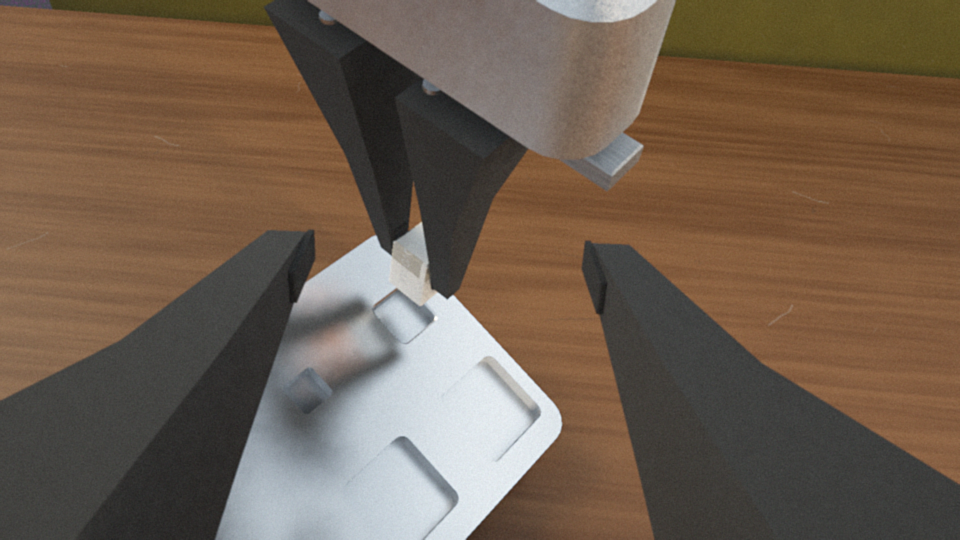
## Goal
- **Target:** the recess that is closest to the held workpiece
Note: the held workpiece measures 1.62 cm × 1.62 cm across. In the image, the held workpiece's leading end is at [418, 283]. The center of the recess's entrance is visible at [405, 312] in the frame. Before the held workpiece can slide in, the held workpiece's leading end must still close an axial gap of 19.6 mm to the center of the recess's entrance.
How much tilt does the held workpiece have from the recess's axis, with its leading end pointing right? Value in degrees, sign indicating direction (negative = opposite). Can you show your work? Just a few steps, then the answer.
Leading end at [418, 283]
20 mm back along its center line: [425, 247]
If it were straight, that would be at [435, 258]
The difference has a component of 10.6 px left
At about 2.8 px/mm, that's 10.6 / 2.8 = 3.8 mm
Its tail end leans asin(3.8 / 20) = 11° that way, so its leading end points right
Final answer: 11
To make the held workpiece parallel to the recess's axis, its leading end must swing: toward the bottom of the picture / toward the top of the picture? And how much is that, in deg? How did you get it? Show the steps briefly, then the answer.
Leading end at [418, 283]
20 mm back along its center line: [425, 247]
If it were straight, that would be at [435, 258]
The difference has a component of 10.2 px toward the top of the picture
At about 2.5 px/mm, that's 10.2 / 2.5 = 4.1 mm
Its tail end leans asin(4.1 / 20) = 12° that way, so its leading end points toward the bottom of the picture
Final answer: up, 12°
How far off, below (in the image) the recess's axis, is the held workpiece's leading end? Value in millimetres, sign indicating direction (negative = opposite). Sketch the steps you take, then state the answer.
Leading end at [418, 283], recess at [405, 312]
Gap along the axis ≈ 19.6 mm
Pushed straight in, it lands at [404, 305]
Its miss has a component of 7.5 px toward the top of the picture
Scale that way ≈ 2.33 px/mm
Offset = 7.5 / 2.33 = 3.2 mm
Final answer: -3.2
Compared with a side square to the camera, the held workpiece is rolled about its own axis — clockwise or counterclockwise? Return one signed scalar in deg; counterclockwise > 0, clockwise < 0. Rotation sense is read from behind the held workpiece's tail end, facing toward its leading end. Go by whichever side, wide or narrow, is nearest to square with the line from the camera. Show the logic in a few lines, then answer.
Across its leading end, its midline runs from [404, 272] to [433, 294]
Square to the camera, that would run from [399, 280] to [438, 286]
So it's rolled about 36° clockwise
Final answer: -36
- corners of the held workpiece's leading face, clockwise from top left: [391, 282], [418, 262], [446, 284], [419, 305]
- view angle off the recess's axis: 29°
